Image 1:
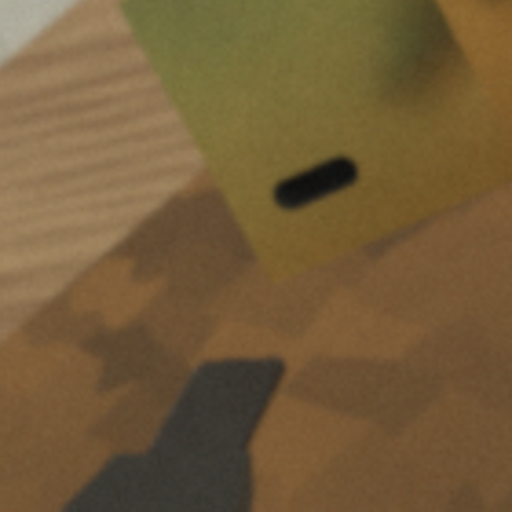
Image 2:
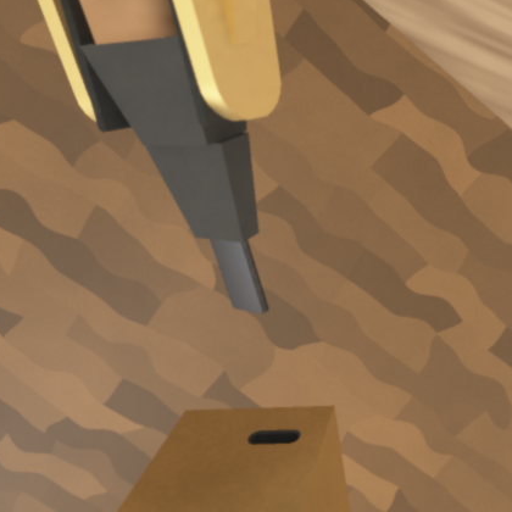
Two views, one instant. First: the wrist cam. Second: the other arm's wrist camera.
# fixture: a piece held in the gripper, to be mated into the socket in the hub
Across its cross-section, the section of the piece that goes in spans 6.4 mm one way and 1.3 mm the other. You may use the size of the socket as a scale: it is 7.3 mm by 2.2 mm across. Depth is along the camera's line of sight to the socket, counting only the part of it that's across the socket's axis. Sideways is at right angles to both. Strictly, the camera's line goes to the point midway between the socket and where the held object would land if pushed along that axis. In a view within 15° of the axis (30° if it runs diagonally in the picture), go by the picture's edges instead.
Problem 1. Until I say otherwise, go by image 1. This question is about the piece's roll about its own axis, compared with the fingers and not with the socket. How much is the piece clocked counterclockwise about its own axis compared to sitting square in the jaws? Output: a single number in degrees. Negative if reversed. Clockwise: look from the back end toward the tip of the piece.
0
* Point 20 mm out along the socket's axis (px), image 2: (251, 326)
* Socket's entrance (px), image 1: (315, 183)
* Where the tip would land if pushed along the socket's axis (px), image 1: (337, 205)
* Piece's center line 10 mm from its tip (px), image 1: (193, 456)

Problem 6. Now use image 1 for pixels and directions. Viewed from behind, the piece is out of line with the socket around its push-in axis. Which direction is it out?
Clockwise
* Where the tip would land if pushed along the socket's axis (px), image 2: (274, 425)
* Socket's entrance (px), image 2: (274, 436)
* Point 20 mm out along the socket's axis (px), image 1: (223, 329)

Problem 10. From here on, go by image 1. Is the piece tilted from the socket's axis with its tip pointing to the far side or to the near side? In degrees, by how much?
5 degrees to the far side

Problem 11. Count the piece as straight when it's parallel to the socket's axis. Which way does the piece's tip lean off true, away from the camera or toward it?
Away
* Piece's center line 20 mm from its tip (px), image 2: (208, 178)
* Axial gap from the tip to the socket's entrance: 21.3 mm
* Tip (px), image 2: (250, 308)

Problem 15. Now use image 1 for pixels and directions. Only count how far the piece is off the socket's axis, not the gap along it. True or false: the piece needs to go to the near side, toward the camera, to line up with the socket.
True

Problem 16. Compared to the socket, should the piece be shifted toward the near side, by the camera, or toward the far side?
Toward the near side, 0.7 mm.
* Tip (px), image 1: (242, 366)
